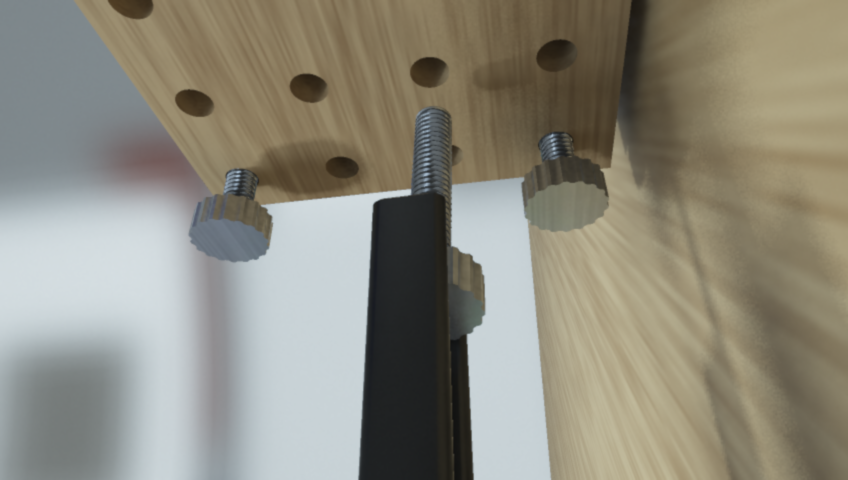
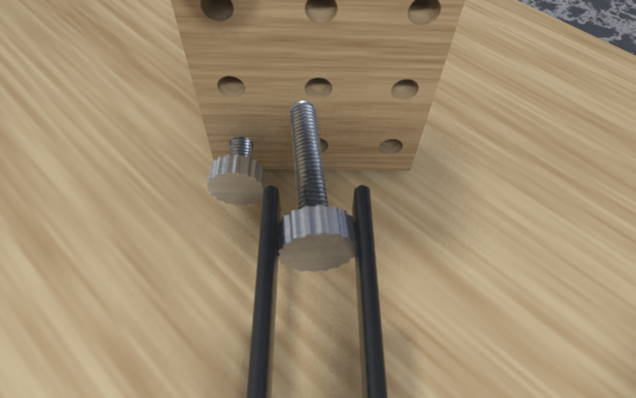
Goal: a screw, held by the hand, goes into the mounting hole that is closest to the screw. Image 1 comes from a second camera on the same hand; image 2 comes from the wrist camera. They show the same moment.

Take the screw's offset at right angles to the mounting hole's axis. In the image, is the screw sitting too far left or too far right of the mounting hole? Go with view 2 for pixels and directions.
Left
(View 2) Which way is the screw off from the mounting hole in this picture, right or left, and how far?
Left, 4.7 mm
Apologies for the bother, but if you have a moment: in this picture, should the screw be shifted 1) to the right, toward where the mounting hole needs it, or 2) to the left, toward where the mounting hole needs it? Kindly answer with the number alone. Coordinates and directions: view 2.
1
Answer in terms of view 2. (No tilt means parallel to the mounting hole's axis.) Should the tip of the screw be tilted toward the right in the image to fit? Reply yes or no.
yes
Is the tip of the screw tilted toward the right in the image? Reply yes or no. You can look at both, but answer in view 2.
no
